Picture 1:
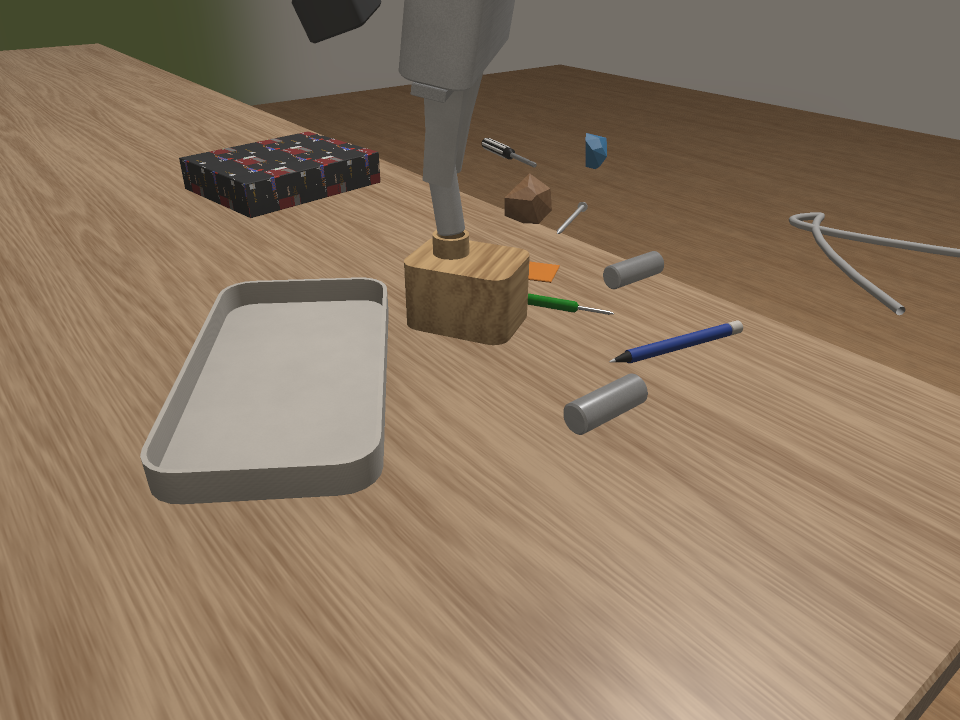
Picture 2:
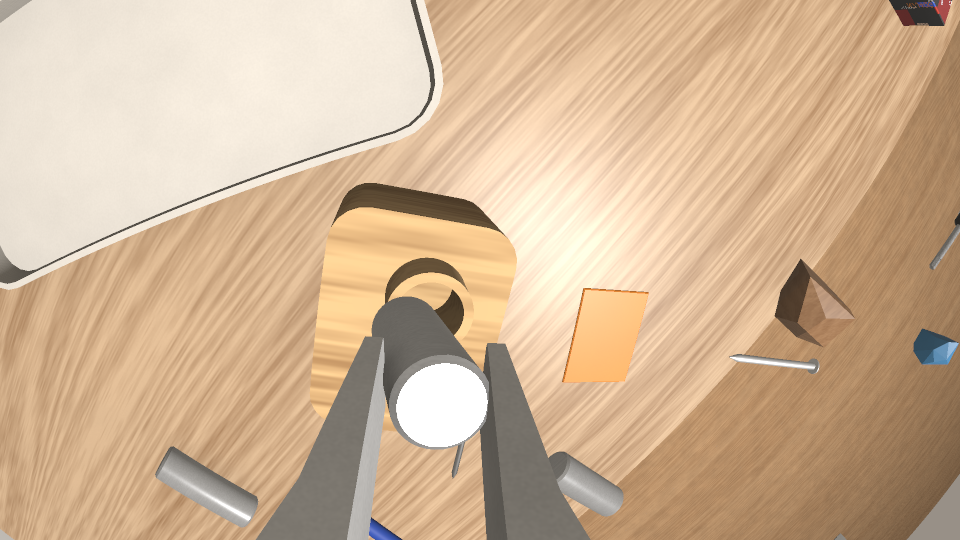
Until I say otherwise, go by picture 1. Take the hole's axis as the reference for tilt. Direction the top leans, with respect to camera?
Away from the camera.
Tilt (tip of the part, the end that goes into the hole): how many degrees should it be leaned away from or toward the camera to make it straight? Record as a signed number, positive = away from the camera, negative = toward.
7°
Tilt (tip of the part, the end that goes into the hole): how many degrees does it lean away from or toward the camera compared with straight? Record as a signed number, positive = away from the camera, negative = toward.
-7°
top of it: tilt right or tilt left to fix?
right
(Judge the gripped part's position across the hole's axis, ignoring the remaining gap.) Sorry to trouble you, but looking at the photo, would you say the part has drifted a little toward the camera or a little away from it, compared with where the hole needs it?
toward
